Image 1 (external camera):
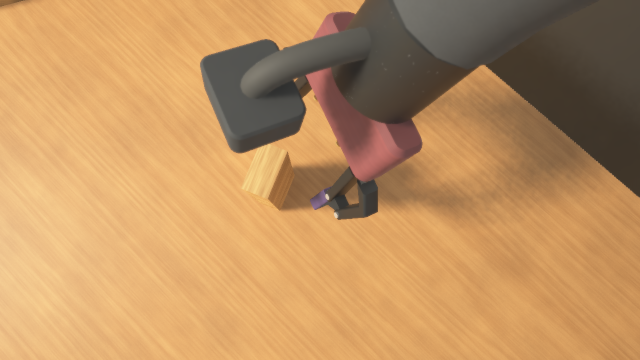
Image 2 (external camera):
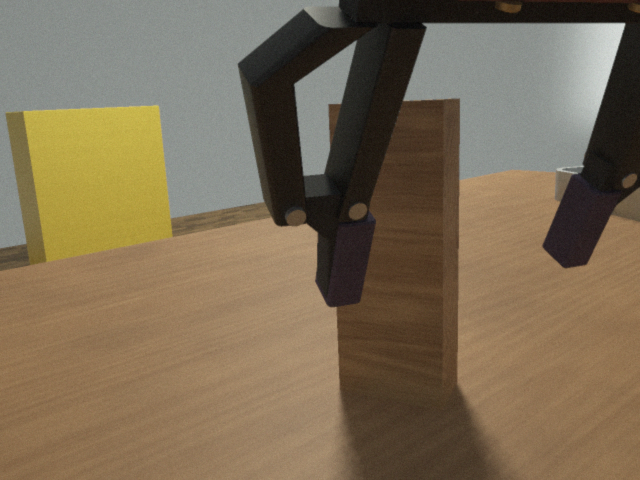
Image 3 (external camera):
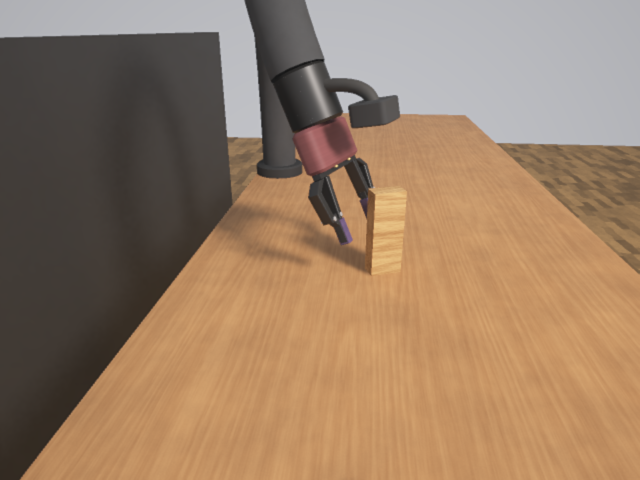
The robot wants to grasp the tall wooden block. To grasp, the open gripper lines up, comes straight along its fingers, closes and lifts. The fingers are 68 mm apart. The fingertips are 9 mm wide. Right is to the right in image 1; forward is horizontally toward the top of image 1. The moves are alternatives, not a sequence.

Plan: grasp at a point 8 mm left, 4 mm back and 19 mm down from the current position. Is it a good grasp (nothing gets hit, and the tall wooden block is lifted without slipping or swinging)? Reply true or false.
false

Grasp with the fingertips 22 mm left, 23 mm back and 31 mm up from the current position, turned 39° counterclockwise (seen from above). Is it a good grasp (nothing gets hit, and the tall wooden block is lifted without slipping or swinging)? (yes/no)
yes

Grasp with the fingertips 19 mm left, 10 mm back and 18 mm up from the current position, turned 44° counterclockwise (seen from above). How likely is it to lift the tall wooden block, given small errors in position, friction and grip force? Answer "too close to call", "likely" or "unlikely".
likely

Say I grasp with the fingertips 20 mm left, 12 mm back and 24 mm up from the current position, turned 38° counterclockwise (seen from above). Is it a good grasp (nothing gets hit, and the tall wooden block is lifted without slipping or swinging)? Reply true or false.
true

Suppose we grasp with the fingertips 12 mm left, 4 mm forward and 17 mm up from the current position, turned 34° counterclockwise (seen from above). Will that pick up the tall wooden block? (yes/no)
no

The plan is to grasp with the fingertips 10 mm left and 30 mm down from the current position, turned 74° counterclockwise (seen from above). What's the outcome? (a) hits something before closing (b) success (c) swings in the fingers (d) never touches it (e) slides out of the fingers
e

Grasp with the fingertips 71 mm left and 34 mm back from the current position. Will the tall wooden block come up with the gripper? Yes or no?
No

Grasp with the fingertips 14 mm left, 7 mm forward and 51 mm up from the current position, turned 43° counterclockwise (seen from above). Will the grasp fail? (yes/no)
yes

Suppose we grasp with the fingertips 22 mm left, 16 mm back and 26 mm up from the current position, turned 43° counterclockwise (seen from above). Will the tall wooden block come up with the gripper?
Yes.

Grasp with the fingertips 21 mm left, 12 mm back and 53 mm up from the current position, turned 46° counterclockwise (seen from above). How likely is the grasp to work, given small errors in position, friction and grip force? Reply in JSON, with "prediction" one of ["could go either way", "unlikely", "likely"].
{"prediction": "could go either way"}

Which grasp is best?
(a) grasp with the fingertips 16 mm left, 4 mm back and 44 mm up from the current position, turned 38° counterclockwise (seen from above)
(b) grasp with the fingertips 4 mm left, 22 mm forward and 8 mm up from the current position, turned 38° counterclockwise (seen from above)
(a)

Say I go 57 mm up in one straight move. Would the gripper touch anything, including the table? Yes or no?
No

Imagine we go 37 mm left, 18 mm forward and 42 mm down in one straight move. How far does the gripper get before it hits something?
About 37 mm
